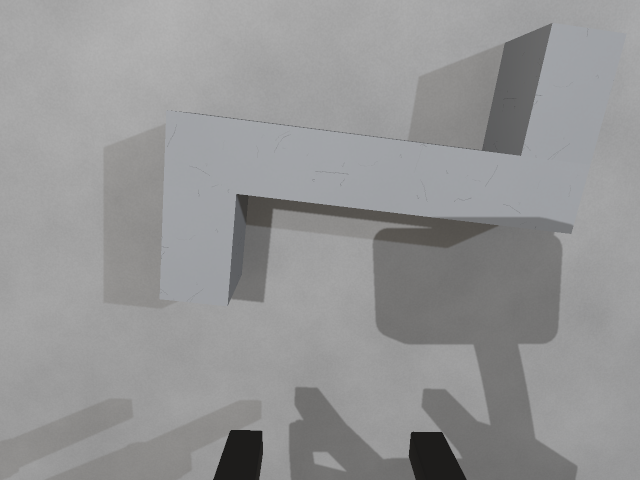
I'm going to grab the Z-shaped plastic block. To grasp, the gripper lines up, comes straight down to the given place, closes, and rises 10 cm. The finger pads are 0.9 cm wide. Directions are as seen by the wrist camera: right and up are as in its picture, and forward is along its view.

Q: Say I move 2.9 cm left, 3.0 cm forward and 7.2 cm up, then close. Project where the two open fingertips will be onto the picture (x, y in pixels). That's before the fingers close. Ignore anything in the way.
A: (191, 205) and (311, 208)

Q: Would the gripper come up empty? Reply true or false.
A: true

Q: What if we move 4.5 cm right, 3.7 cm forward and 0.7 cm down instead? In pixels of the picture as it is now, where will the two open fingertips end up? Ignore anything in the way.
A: (395, 416) and (508, 417)

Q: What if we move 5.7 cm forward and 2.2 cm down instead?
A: (280, 433) and (382, 434)

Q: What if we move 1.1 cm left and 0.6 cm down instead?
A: (225, 463) and (373, 464)

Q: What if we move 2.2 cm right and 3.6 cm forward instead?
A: (335, 397) and (449, 398)
